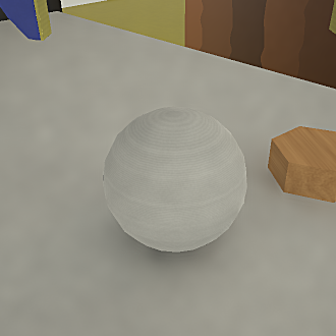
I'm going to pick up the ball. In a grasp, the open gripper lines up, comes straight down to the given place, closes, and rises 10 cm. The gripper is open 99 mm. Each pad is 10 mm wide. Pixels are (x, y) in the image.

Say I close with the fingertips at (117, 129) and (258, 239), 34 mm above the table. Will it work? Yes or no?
Yes
